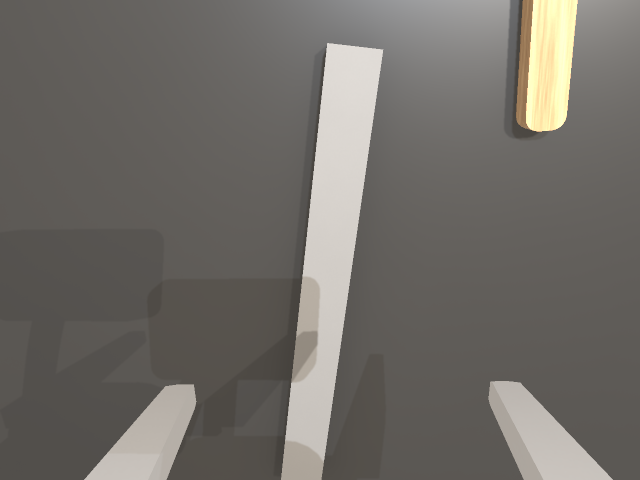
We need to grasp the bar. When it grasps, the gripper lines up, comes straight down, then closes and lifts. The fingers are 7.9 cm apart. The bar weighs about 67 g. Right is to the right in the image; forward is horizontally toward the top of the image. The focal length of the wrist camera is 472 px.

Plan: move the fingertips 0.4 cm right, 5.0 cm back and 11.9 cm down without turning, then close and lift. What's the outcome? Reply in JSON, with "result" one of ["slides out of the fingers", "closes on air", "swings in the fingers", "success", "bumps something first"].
{"result": "success"}

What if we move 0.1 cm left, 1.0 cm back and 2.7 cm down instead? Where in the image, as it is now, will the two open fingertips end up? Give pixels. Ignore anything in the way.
[216, 366] and [455, 363]

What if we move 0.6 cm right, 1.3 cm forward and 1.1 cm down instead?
[223, 331] and [505, 327]

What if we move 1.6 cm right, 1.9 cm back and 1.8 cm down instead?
[264, 408] and [514, 406]
